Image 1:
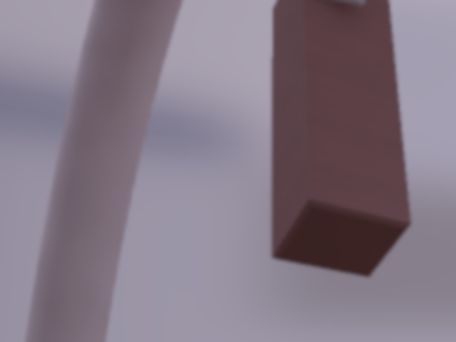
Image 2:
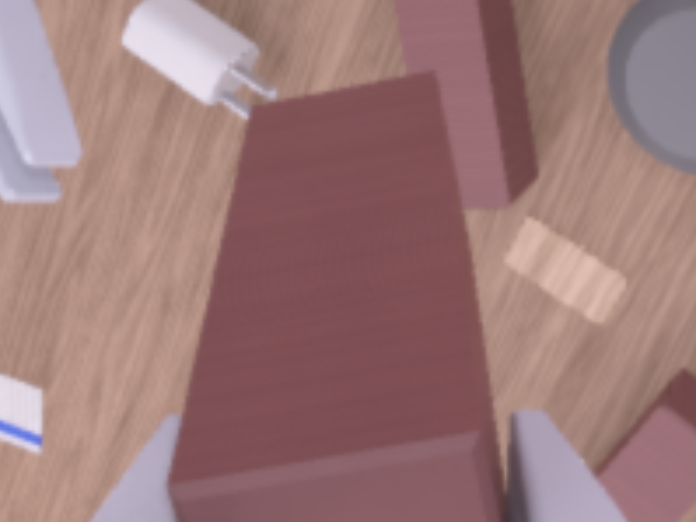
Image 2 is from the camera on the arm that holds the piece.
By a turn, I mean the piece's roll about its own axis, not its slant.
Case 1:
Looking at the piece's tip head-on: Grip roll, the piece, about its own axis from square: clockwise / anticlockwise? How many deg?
clockwise, 11°
